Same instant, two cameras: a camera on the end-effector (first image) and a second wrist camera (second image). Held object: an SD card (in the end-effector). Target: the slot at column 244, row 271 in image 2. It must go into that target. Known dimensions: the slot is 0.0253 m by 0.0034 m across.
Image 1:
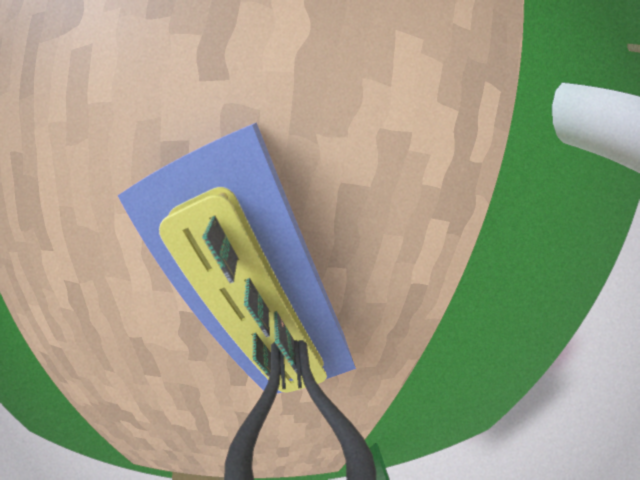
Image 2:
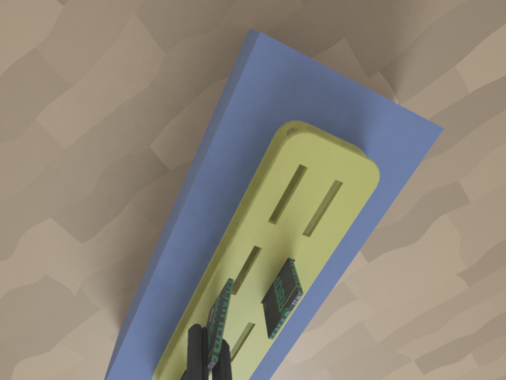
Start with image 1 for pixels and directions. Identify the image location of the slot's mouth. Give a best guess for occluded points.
(284, 338)
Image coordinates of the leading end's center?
(284, 327)
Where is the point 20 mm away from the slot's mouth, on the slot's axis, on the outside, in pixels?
(287, 364)
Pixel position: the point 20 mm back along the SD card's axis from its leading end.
(287, 346)
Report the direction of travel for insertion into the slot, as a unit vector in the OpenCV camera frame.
[-0.18, -0.45, 0.88]
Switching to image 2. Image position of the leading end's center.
(221, 295)
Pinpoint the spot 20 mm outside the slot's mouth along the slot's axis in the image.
(248, 307)
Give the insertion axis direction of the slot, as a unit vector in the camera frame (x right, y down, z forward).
[-0.09, -0.43, 0.90]
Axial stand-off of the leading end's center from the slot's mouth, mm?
3 mm
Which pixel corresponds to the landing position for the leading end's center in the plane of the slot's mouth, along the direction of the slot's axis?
(221, 289)
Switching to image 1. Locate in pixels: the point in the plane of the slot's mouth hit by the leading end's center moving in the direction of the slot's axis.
(284, 323)
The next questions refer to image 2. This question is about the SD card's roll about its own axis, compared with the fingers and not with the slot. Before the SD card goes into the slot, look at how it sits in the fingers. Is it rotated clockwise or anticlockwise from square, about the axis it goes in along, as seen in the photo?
It's rotated anticlockwise from square.
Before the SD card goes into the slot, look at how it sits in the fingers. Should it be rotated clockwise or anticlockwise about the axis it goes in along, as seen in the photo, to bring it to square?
It should be rotated clockwise.
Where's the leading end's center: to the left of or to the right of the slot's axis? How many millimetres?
10 mm left
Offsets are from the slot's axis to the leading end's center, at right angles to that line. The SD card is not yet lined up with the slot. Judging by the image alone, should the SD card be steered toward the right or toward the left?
Toward the right
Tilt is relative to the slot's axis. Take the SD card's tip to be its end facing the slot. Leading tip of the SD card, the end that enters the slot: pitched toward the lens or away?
Toward the lens
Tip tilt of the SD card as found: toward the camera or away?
As found, the tip is tilted 11° toward the camera.
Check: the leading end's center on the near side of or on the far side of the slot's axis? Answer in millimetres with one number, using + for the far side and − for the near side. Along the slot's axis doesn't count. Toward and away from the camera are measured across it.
8
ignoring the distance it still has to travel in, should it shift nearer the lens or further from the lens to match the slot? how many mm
nearer the lens, 8 mm
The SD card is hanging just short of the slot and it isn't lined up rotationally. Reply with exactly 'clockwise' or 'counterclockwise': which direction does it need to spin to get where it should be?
clockwise
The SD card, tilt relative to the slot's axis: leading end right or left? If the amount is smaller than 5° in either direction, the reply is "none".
right
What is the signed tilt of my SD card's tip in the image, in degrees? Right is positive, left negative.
12°
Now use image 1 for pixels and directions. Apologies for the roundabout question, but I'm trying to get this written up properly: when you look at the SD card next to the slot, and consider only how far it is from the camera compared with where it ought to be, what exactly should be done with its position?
Move it farther from the camera
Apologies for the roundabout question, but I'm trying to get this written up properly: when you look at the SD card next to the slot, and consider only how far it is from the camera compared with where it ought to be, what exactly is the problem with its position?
It's too close to the camera
